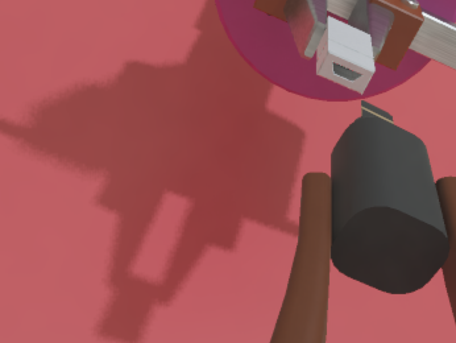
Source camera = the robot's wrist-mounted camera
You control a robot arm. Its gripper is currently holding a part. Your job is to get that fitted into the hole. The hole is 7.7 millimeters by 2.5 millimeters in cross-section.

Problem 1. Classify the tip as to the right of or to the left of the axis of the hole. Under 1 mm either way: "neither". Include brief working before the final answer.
Tip at (373,109), hole at (345,73)
Gap along the axis ≈ 22.6 mm
Pushed straight in, it lands at (368,64)
Its miss has a component of 23.5 px to the right
Scale that way ≈ 4.34 px/mm
Offset = 23.5 / 4.34 = 5.4 mm
Answer: Right
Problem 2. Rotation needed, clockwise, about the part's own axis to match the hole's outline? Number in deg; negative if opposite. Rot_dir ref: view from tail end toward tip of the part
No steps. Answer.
-4
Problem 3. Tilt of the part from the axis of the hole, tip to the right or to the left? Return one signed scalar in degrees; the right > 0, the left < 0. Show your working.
Tip at (373,109)
30 mm back along its center line: (383,193)
If it were straight, that would be at (383,193)
The difference has a component of 0.0 px to the right
At about 6.1 px/mm, that's 0.0 / 6.1 = 0.0 mm
Its tail end leans asin(0.0 / 30) = 0° that way
Answer: 0
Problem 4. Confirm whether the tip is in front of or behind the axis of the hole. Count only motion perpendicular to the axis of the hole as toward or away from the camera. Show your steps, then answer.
Tip at (373,109), hole at (345,73)
Gap along the axis ≈ 22.6 mm
Pushed straight in, it lands at (368,64)
Its miss has a component of 6.4 px toward the viewer
Scale that way ≈ 4.03 px/mm
Offset = 6.4 / 4.03 = 1.6 mm
Answer: In front
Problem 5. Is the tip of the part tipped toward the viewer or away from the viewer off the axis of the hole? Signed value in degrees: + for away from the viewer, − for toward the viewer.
0
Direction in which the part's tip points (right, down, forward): [0.01, -0.55, 0.83]
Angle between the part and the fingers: 0°
